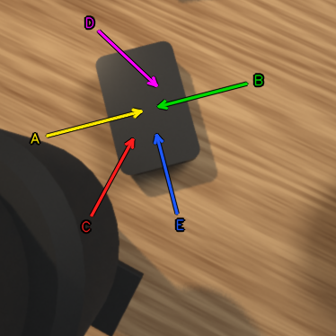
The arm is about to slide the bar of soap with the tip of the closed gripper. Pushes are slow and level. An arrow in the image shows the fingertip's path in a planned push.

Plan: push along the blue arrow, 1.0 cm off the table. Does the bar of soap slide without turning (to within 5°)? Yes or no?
Yes
